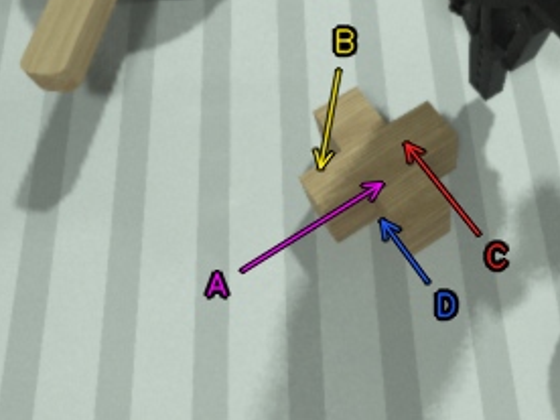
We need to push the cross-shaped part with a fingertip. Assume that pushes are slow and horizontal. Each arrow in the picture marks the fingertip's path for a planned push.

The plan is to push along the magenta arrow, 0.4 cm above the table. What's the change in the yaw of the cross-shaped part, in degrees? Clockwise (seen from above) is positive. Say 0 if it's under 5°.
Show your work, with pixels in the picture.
The push goes from [242, 270] to [381, 184].
In the picture, it goes mostly right.
The center of mass is at [382, 172]. Projected to the push's height, it's at [384, 183].
The push's line passes through the center of mass.
Pushing right, through the center of mass, slides it with almost no turn.
Answer: 0
